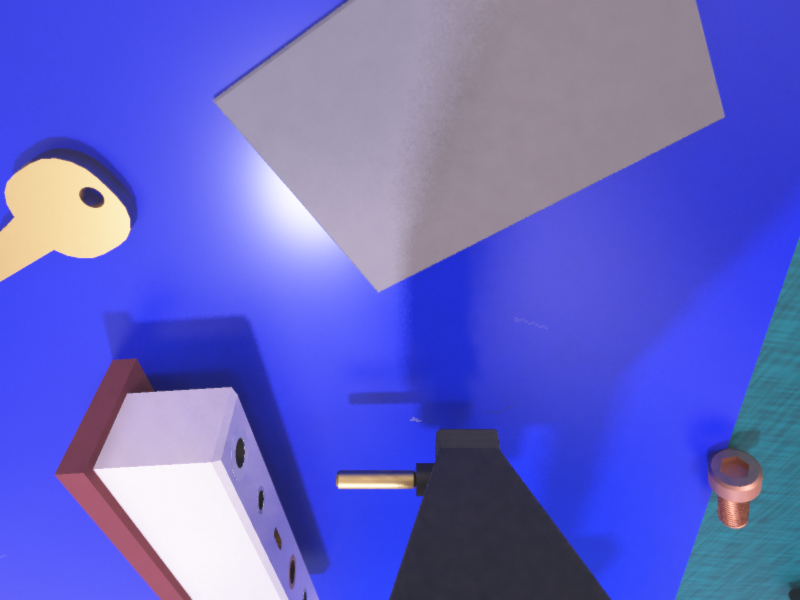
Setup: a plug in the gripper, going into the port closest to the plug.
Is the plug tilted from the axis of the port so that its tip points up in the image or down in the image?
Up
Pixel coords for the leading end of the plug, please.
(336, 479)
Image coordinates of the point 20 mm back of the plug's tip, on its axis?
(424, 479)
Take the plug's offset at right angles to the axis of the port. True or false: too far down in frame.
False
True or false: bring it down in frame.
True
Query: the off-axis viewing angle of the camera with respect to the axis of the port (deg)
74 deg
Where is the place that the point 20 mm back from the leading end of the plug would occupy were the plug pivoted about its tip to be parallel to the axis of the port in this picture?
(424, 474)
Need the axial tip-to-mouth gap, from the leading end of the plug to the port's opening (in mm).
18 mm
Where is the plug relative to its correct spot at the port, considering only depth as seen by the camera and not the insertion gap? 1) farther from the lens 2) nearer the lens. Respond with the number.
2
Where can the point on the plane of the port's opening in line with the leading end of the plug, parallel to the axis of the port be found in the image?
(256, 484)
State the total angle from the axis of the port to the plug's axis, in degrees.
4 deg
